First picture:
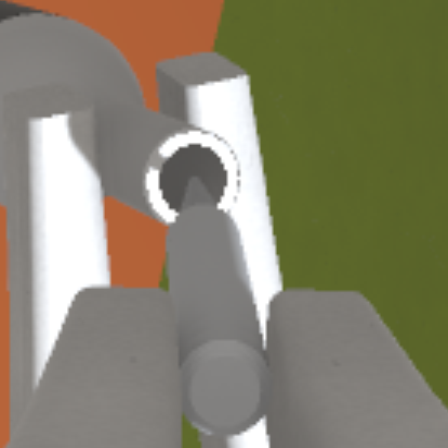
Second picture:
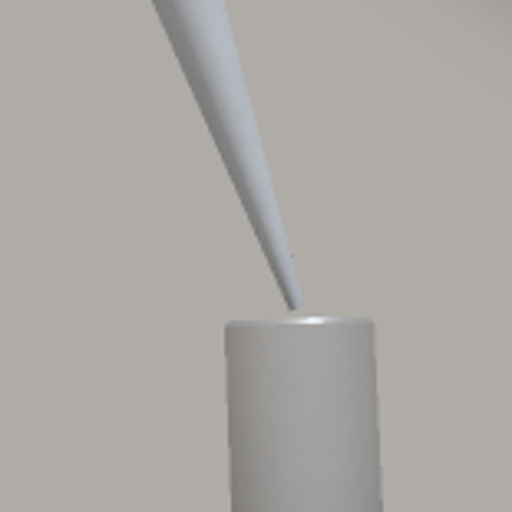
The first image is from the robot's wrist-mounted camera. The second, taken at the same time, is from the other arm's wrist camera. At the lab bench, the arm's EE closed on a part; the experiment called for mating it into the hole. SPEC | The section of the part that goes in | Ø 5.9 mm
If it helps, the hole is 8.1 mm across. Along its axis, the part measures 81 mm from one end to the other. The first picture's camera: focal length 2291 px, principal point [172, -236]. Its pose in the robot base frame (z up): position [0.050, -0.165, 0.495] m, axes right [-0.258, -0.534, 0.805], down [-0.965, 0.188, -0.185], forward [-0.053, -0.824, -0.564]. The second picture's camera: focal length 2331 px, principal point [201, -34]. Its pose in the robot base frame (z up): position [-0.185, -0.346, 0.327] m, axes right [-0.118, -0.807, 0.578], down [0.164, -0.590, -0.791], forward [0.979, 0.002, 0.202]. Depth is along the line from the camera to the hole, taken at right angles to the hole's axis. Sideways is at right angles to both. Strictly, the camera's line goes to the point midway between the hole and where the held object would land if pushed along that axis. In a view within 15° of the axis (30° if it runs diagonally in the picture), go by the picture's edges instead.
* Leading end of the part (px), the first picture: [194, 181]
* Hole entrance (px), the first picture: [193, 180]
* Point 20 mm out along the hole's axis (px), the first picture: [255, 208]
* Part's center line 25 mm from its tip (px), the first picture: [201, 230]
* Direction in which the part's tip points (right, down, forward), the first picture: [-0.02, -0.01, 1.00]
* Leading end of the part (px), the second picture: [297, 309]
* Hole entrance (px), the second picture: [298, 319]
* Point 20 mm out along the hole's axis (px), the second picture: [288, 56]
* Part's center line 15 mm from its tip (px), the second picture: [231, 122]
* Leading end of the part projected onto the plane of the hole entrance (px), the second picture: [297, 319]
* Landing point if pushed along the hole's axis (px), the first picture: [192, 180]

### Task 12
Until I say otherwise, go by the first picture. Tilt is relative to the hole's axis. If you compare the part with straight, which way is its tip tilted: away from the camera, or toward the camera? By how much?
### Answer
Away from the camera, 15 degrees

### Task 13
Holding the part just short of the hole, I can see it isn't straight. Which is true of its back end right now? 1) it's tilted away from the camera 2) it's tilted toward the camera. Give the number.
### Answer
2

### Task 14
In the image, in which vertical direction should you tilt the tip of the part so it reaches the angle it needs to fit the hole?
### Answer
Down

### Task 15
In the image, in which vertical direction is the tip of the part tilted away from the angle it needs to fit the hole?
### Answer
Up

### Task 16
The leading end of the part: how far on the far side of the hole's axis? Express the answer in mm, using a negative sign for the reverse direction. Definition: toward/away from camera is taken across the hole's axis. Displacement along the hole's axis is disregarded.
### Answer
-0.1
